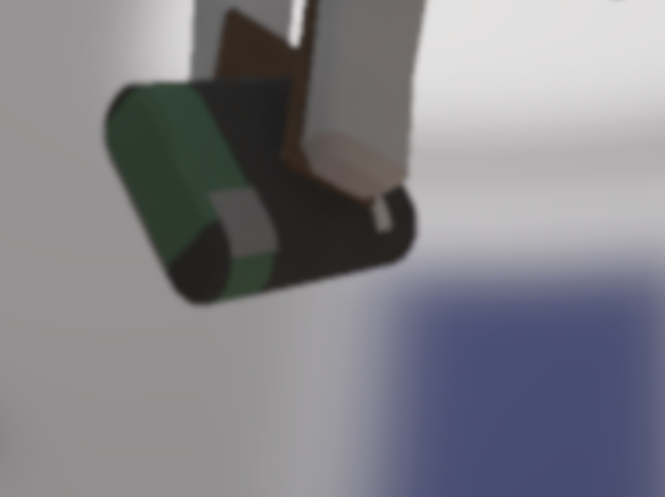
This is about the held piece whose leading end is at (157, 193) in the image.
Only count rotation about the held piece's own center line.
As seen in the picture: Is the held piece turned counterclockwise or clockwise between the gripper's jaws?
Counterclockwise
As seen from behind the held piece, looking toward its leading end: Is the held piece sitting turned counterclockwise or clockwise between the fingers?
Clockwise
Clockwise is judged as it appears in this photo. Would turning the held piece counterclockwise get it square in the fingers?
No
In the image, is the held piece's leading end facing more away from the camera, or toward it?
Toward
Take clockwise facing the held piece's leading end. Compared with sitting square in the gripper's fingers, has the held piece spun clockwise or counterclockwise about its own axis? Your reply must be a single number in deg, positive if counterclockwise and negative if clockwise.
16.7
